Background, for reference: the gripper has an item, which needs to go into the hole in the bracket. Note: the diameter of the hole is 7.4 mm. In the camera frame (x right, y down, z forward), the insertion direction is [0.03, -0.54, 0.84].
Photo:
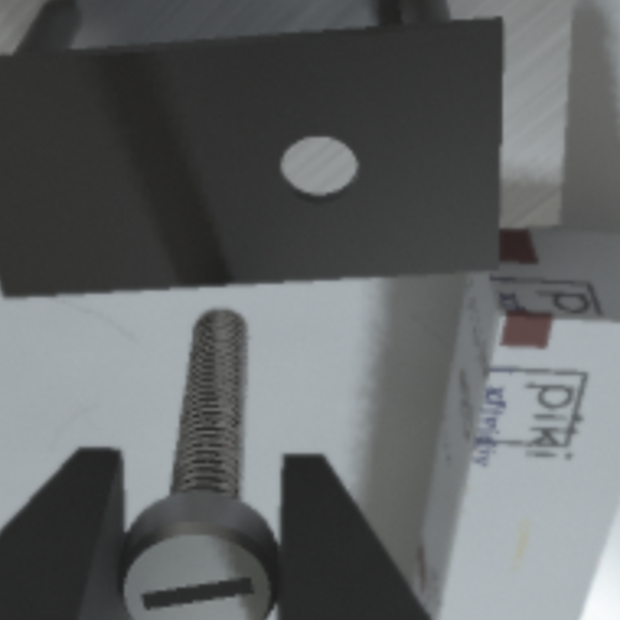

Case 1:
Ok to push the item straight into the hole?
Not yet. Swing the item's tail end 11° away from the camera, pivoting on its tip. Move the item 0.84 cm right and 1.94 cm towards the camera. Then push it straight in.
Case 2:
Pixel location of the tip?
[221, 331]
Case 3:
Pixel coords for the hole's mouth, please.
[319, 170]
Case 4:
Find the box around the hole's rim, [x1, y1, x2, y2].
[280, 136, 357, 203]
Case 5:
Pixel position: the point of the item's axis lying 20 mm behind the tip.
[211, 442]
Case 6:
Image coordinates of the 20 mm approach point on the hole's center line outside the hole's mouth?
[318, 298]
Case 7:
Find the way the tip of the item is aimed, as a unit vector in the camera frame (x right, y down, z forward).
[-0.02, -0.38, 0.92]
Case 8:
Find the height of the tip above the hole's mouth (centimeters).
0.15
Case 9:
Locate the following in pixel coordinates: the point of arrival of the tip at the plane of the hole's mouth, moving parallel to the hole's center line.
[222, 322]
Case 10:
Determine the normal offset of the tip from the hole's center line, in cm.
2.11
